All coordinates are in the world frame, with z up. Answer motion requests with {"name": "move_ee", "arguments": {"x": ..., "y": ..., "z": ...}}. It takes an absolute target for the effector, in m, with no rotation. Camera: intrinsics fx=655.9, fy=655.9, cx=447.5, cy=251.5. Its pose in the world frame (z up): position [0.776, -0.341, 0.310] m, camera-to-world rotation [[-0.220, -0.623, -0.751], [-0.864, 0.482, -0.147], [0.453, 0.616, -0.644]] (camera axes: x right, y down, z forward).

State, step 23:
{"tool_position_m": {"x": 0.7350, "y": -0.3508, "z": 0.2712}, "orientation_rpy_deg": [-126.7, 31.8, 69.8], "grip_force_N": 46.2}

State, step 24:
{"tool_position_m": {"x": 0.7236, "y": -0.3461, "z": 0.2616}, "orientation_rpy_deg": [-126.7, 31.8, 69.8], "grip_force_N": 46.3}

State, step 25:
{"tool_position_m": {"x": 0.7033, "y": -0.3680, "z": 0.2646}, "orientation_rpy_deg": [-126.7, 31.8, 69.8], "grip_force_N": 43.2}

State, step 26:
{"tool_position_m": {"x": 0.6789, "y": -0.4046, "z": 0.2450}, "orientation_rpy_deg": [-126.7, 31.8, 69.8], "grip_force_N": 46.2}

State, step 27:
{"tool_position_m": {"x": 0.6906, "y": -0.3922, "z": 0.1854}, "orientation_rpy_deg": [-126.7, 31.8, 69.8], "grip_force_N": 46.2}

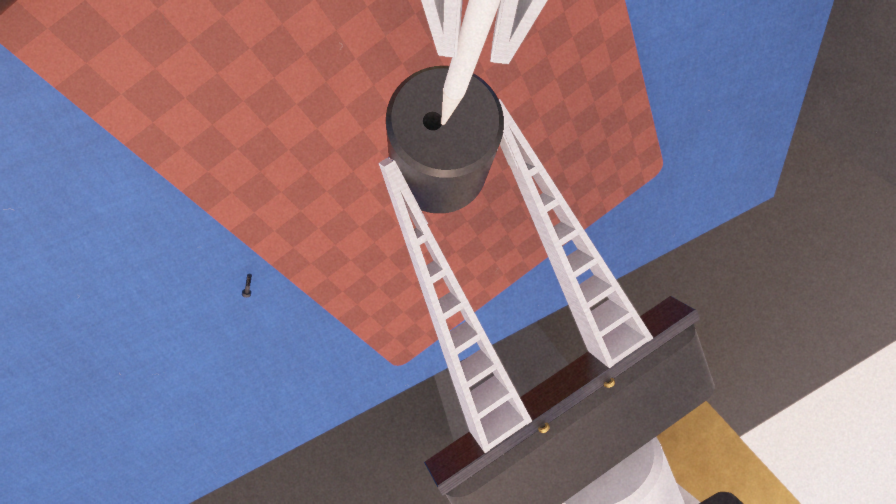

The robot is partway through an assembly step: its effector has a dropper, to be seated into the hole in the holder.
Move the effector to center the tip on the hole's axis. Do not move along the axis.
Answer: {"name": "move_ee", "arguments": {"x": 0.6932, "y": -0.3915, "z": 0.1814}}

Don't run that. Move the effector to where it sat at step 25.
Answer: {"name": "move_ee", "arguments": {"x": 0.7033, "y": -0.3680, "z": 0.2646}}

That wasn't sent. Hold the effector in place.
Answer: {"name": "move_ee", "arguments": {"x": 0.6906, "y": -0.3922, "z": 0.1854}}

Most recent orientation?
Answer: [-126.7, 31.8, 69.8]
